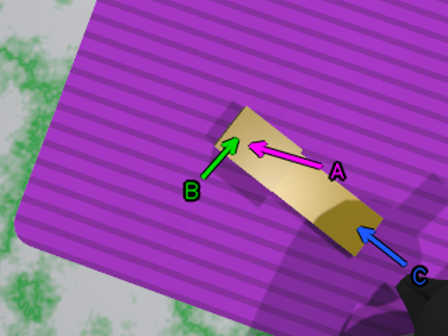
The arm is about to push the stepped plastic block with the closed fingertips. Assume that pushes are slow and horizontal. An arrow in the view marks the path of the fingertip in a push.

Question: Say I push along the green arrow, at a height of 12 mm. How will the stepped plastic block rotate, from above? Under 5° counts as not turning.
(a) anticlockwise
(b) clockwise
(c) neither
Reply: b
